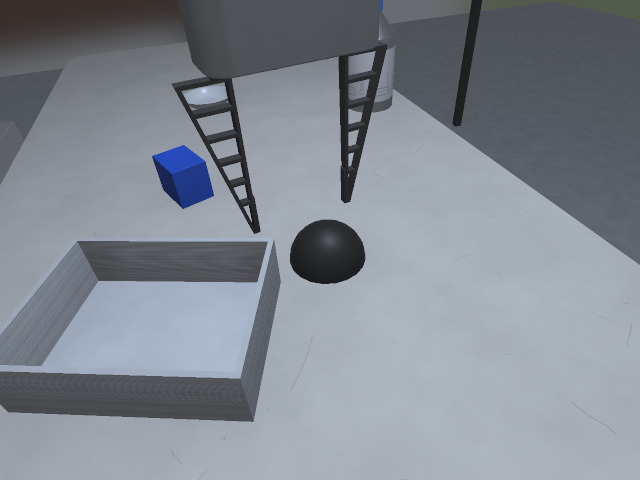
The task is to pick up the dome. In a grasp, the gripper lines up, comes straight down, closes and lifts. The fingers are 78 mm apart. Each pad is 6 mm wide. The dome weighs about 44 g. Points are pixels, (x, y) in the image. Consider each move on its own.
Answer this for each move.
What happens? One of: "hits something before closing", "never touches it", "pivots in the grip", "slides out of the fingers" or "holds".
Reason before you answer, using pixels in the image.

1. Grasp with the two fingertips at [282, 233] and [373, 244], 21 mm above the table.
Way in: clear.
The fingers overlap it by 12 mm from their tips.
They meet a corner or a slope.
That's too steep for friction to hold.
Answer: slides out of the fingers

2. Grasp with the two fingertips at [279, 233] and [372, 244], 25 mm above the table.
Way in: clear.
The fingers overlap it by 8 mm from their tips.
They meet a corner or a slope.
That's too steep for friction to hold.
Answer: slides out of the fingers
